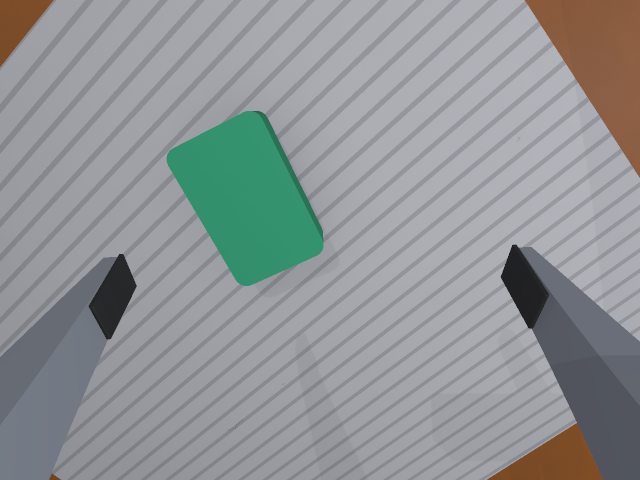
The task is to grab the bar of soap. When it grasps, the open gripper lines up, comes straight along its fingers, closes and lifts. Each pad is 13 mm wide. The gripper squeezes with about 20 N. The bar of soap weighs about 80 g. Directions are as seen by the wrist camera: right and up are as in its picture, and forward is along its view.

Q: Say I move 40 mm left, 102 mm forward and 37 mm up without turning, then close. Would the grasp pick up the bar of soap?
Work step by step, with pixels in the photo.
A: Open fingertips: (146, 189) and (345, 184)
Their height above the table: 7 mm
Way in: clear.
The fingers overlap it by 20 mm from their tips.
Width at the pads: 64 mm
Once gripped, the pads press on it about 15° from head-on.
Weight: about 80 g
Center of mass: (251, 199)
The pads can hold that.
Answer: Yes

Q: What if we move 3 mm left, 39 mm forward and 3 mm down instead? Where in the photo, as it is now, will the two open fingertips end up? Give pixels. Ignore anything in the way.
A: (170, 270) and (450, 264)

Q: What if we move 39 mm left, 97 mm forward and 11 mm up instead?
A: (143, 236) and (347, 231)
